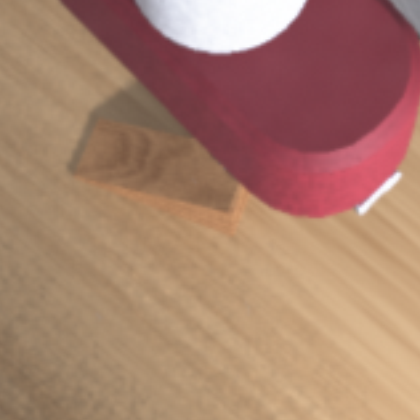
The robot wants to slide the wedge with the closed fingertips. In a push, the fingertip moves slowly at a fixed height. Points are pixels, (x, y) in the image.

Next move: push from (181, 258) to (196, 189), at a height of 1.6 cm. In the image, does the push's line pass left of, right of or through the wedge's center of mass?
Right of it

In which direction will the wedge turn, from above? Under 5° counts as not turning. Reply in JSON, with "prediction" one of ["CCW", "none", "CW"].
{"prediction": "CCW"}
